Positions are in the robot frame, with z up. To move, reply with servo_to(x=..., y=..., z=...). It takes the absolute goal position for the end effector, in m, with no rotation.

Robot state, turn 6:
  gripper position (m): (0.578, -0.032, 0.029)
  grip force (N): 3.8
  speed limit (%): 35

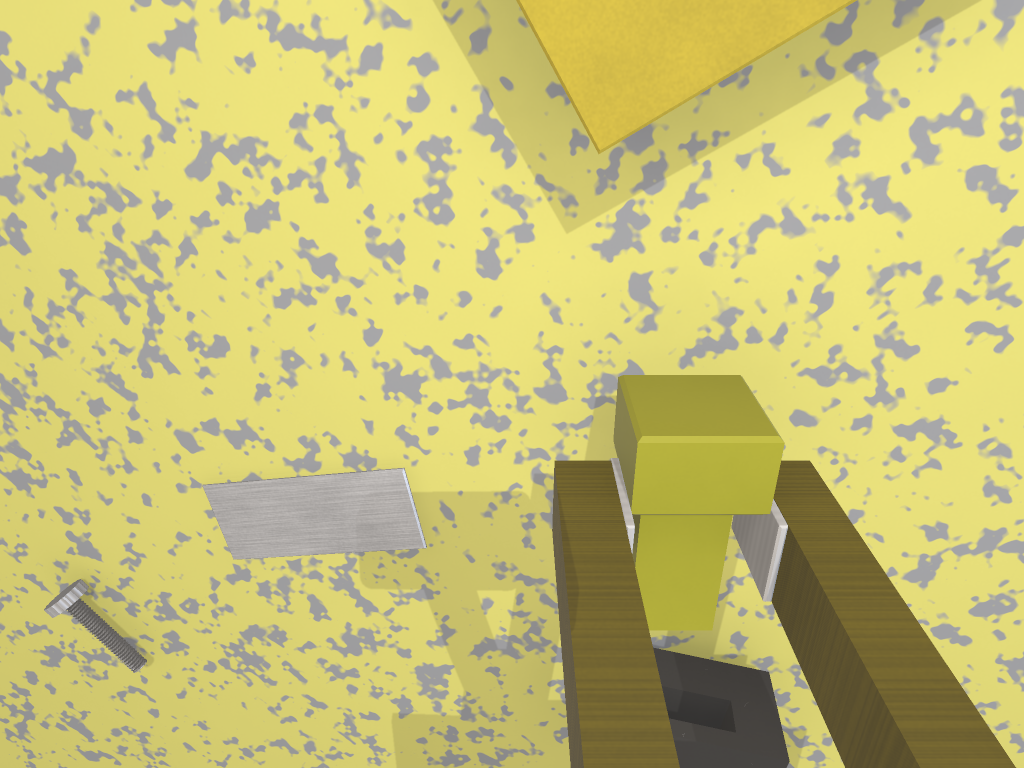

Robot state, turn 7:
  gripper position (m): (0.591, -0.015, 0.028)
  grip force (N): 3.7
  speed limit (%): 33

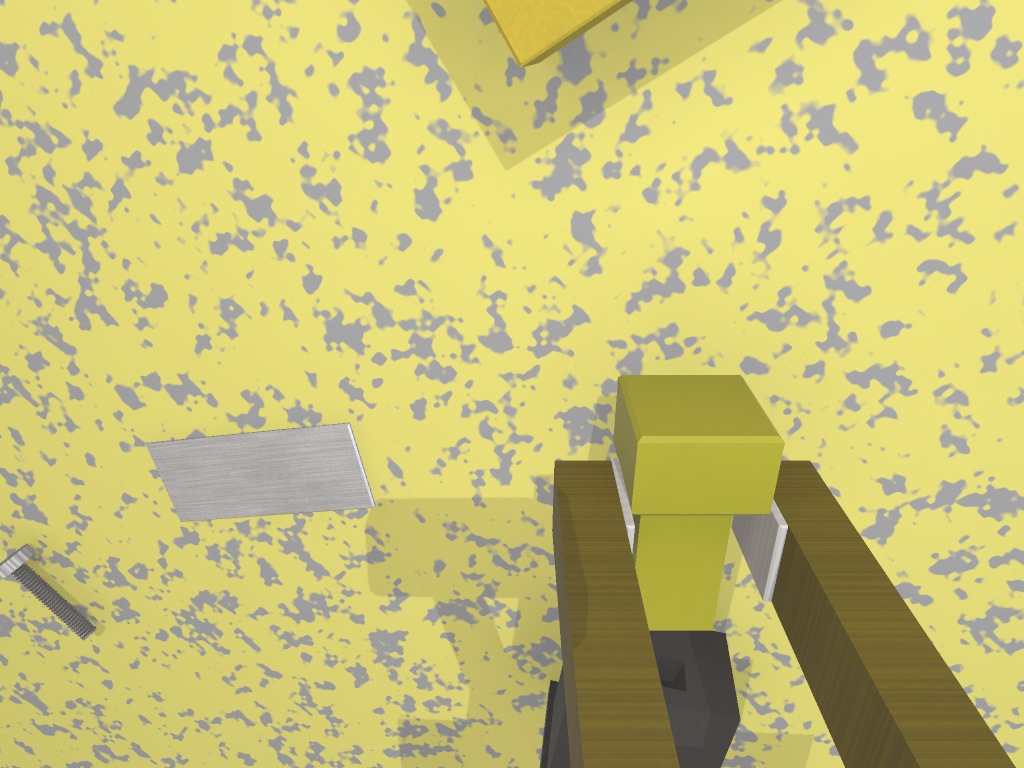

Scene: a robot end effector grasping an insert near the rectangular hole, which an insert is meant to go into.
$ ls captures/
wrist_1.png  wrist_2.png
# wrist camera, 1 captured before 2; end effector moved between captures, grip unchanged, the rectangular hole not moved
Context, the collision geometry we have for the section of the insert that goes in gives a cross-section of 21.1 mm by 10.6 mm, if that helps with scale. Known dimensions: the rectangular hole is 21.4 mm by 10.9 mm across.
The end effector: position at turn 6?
(0.578, -0.032, 0.029)
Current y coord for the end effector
-0.015 m
